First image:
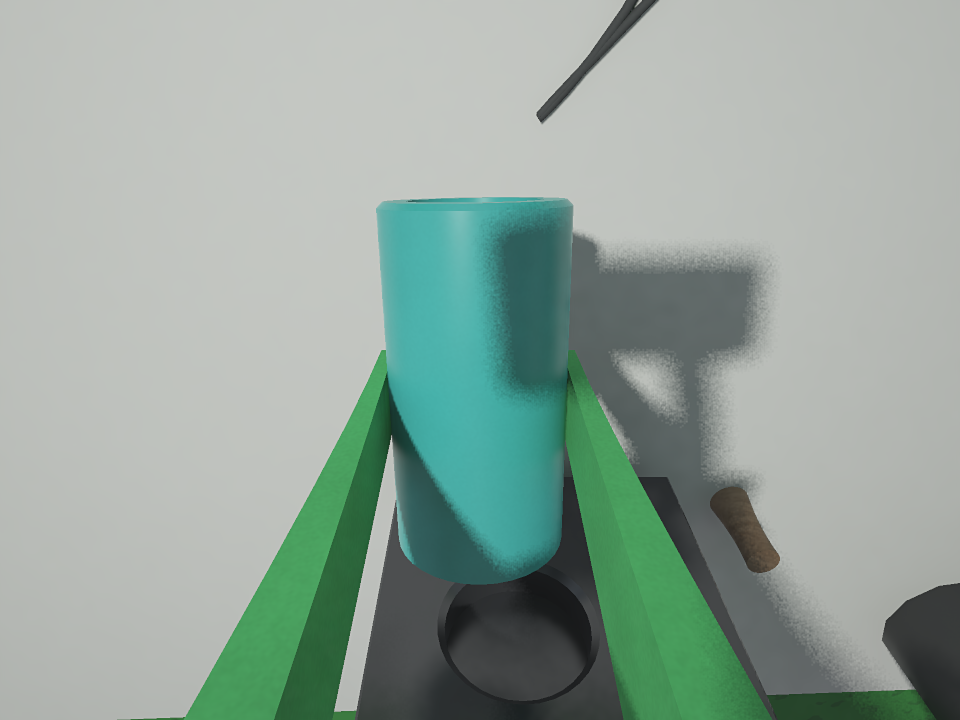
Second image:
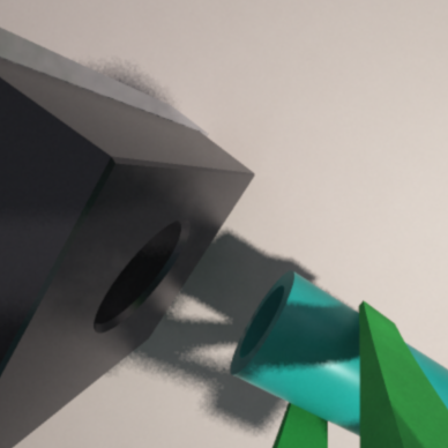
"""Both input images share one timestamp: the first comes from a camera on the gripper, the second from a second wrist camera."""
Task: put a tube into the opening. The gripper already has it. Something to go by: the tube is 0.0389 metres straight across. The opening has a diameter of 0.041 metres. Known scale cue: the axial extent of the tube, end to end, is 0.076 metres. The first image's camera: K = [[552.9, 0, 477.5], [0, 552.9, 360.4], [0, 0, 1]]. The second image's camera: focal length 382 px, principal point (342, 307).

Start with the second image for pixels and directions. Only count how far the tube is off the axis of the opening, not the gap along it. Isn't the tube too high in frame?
Yes

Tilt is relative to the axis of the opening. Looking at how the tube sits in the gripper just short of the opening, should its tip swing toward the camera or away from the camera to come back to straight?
Its tip should swing 9° away from the camera.

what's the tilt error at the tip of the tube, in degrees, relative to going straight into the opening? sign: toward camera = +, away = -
+9°

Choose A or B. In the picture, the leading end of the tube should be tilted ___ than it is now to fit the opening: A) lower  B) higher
B

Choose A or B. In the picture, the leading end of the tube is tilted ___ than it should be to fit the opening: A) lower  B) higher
A

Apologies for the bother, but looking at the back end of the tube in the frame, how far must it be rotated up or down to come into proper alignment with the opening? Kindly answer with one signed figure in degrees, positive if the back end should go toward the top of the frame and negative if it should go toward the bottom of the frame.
-5°

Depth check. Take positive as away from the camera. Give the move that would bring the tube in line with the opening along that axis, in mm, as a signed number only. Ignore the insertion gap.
+6.9

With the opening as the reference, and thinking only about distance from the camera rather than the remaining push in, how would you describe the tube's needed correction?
Further from the camera

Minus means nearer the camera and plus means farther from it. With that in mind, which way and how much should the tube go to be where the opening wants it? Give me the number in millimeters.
+6.9 mm
